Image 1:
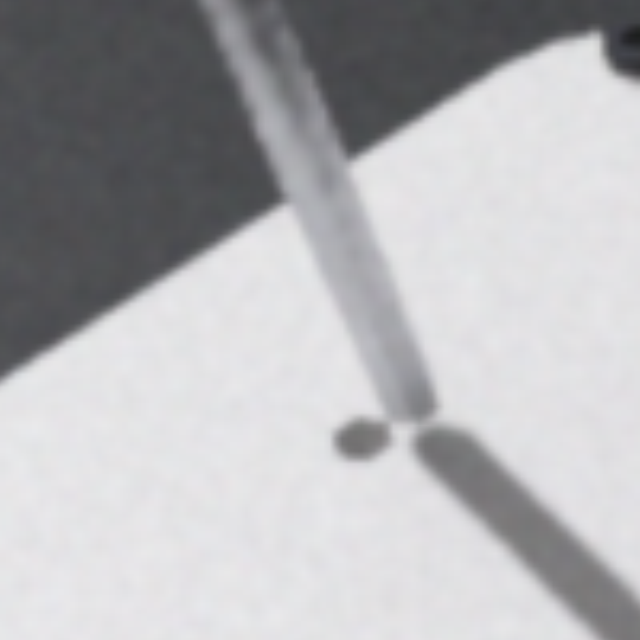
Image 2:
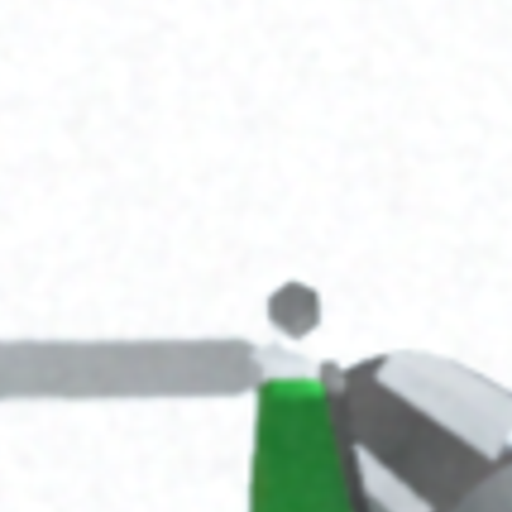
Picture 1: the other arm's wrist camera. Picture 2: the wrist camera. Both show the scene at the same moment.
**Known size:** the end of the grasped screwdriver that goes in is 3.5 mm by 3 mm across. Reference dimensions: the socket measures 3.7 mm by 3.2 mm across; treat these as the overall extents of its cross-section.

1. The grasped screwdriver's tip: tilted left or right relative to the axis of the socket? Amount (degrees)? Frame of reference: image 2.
right, 1.3°

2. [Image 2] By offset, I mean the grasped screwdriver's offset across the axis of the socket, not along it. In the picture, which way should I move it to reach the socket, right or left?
right

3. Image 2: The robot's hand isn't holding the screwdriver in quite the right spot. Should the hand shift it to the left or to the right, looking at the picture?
It should shift it to the right.

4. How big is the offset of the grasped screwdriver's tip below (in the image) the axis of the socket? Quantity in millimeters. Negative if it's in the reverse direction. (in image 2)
+2.9

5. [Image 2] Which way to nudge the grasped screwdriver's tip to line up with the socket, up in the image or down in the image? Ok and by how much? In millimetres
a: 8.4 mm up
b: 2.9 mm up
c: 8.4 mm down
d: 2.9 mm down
b

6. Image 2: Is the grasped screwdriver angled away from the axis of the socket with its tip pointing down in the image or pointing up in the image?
down

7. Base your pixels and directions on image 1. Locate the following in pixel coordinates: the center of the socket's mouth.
(362, 439)

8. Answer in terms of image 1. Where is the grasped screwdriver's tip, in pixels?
(413, 405)

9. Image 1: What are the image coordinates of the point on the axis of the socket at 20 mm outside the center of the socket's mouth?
(293, 164)

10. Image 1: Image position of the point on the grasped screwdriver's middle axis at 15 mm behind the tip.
(336, 225)

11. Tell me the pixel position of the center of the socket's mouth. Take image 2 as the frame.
(294, 310)

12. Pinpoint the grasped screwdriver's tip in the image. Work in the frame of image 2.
(275, 369)

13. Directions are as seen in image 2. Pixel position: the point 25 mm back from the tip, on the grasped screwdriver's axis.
(324, 411)

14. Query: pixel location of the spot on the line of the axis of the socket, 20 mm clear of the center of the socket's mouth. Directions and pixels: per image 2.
(342, 394)

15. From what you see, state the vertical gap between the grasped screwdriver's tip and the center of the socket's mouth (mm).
1.7 mm

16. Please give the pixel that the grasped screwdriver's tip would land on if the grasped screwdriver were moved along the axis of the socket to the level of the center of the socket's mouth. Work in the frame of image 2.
(271, 362)

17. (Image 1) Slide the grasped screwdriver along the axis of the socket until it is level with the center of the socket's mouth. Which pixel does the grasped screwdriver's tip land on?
(418, 427)
